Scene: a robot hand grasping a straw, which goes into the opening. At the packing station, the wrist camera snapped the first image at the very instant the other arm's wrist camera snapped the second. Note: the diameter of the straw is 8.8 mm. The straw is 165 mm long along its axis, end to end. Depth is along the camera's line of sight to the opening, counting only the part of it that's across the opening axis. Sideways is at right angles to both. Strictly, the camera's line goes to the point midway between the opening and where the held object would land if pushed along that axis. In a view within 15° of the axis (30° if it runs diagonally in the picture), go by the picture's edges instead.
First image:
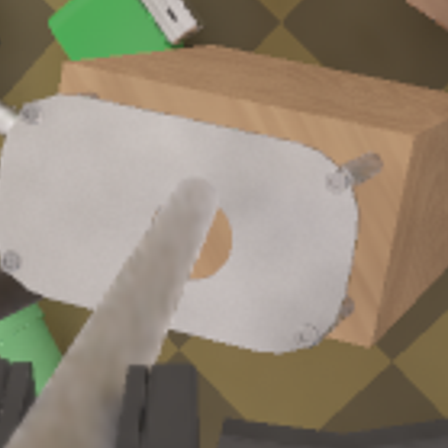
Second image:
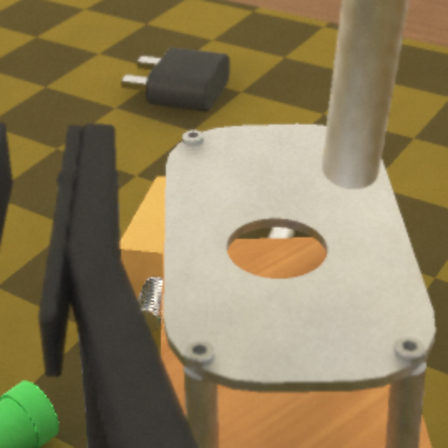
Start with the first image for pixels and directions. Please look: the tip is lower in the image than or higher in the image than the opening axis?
higher

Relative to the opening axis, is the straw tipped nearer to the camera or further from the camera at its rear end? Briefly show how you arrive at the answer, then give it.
Tip at [194, 201]
50 mm back along its center line: [168, 250]
If it were straight, that would be at [88, 244]
The difference has a component of 66.5 px nearer to the camera
At about 6.17 px/mm, that's 66.5 / 6.17 = 10.8 mm
Its rear end leans asin(10.8 / 50) = 12° that way, so its tip points further from the camera
Final answer: nearer

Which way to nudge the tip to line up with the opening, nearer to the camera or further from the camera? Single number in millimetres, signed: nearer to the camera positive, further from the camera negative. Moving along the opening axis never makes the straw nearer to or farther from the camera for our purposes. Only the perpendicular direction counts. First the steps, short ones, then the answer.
The first image: tip at [194, 201], opening at [190, 237]
The second image: tip at [350, 168], opening at [276, 247]
Let g be the gap along the axis, d the offset away from the first image's camera, and s the offset downward in the first image
s ≈ -5.9 mm
In the first image it looks -3.5 mm out along the axis: 0.35 g + 0.93 d + 0.03 s = -3.5
In the second image it looks 12.5 mm out along the axis: 0.81 g + 0.45 d - 0.39 s = 12.5
Solving: g = 18.4 mm, d = -10.5 mm
Final answer: -10.5

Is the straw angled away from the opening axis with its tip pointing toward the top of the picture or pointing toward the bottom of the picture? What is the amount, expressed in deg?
up, 7 degrees

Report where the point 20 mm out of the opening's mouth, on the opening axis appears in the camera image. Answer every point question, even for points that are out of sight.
[155, 254]

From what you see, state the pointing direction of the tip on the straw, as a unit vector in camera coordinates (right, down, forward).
[0.06, -0.20, 0.98]

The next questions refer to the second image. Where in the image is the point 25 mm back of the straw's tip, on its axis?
[368, 45]

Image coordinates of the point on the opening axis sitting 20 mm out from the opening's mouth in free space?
[277, 146]

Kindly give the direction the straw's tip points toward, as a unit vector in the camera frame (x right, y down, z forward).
[0.03, 0.76, 0.65]

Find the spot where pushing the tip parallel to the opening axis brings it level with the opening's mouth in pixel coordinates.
[346, 264]

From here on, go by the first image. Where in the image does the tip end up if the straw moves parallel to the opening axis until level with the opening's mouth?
[225, 188]
